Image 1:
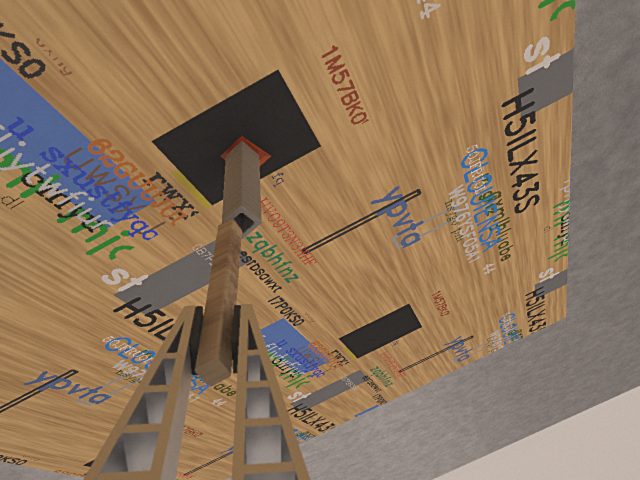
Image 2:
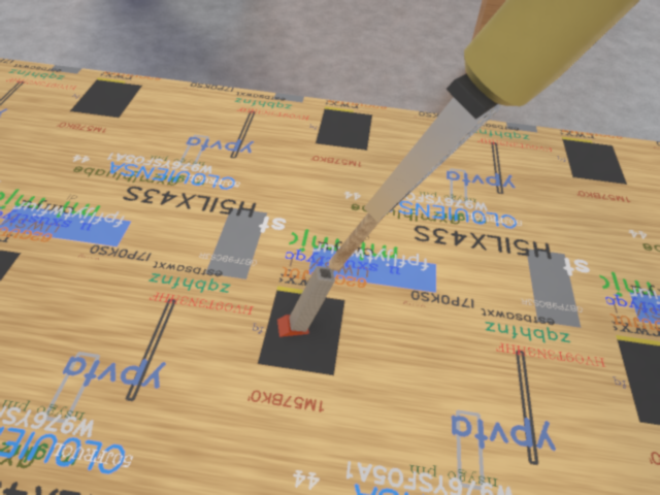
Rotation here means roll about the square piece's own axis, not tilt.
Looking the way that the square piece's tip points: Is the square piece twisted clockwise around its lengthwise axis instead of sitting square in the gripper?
no
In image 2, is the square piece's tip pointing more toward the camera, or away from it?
away
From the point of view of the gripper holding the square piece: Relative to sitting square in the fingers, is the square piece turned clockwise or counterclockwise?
counterclockwise
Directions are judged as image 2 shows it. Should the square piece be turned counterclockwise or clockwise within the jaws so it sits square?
clockwise
